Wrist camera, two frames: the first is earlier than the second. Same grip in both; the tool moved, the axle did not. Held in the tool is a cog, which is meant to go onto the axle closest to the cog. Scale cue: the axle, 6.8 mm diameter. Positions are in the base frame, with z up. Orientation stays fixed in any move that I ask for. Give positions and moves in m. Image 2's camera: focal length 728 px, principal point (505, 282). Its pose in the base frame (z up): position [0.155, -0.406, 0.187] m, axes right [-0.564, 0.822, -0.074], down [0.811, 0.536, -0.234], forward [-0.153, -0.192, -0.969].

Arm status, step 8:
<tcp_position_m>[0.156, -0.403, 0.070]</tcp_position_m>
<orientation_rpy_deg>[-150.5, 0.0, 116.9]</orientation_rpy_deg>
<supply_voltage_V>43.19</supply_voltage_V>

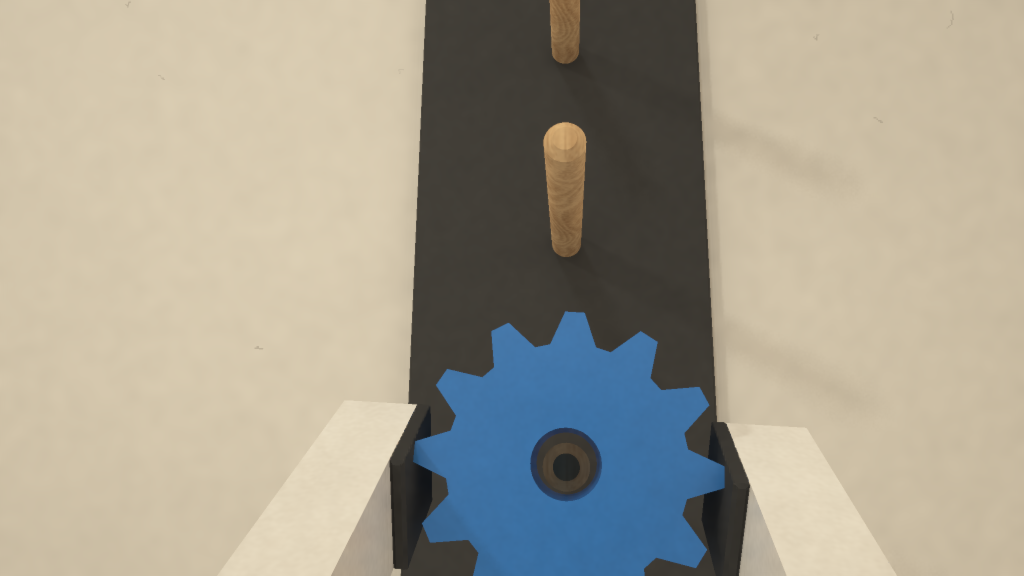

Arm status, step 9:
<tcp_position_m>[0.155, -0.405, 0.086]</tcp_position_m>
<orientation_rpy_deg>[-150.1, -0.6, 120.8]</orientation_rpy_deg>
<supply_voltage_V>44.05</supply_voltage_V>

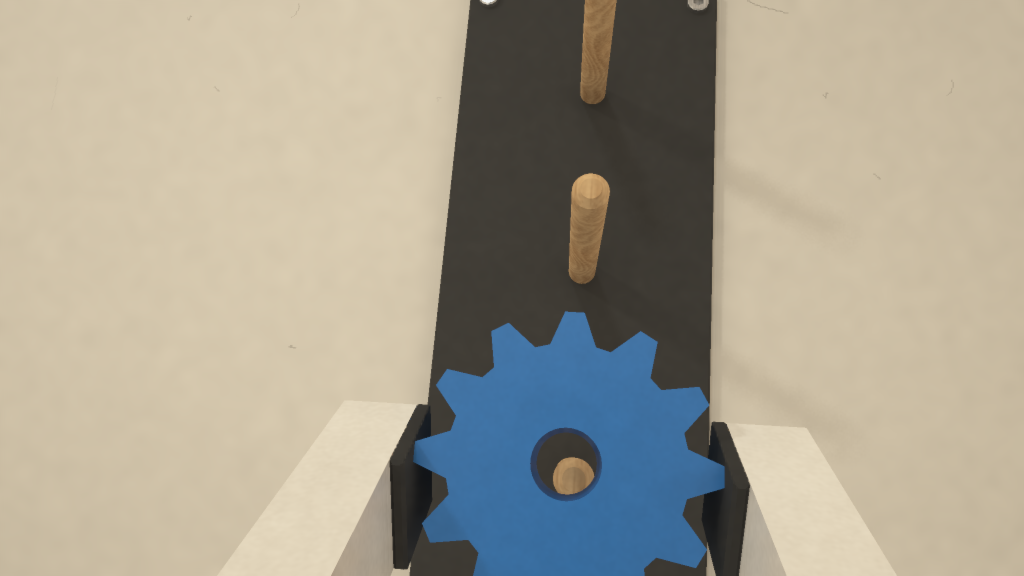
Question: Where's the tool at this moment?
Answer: [0.155, -0.405, 0.086]
